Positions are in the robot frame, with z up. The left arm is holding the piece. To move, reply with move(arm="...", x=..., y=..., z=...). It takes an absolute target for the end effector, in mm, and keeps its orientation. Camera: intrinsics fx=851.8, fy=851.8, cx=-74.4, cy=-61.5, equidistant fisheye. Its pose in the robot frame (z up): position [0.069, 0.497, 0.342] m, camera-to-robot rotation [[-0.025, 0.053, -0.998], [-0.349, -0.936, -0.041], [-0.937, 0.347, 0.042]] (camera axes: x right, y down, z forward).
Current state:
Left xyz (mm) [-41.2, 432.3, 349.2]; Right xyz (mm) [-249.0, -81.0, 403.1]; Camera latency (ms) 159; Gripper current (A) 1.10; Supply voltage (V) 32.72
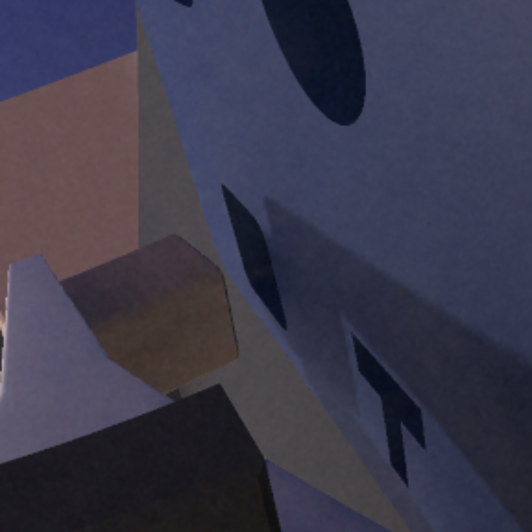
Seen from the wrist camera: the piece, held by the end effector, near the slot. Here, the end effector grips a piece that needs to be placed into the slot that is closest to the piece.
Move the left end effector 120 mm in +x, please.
move(arm="left", x=78.8, y=432.3, z=349.2)
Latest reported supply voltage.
32.72 V
